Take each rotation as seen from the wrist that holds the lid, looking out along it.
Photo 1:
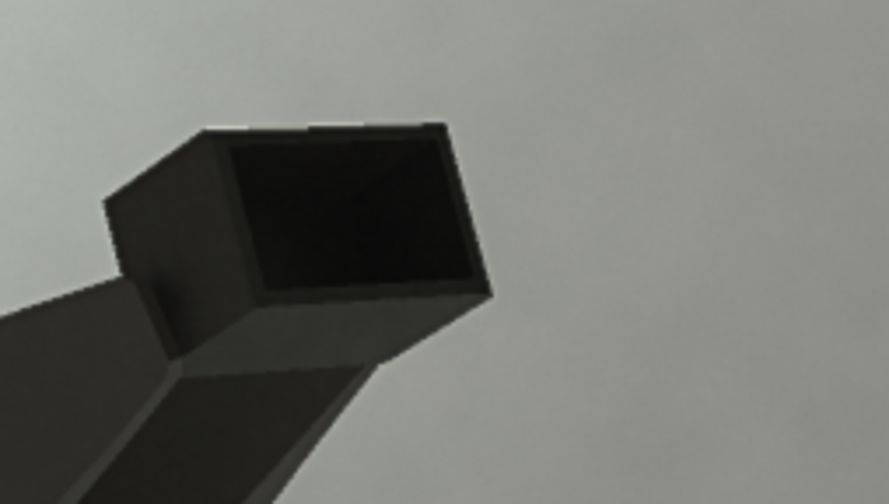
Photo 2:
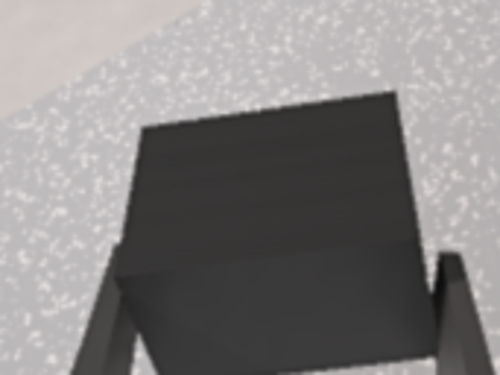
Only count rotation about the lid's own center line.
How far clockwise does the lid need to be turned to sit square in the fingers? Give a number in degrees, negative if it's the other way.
11

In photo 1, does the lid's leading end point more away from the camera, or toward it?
Toward
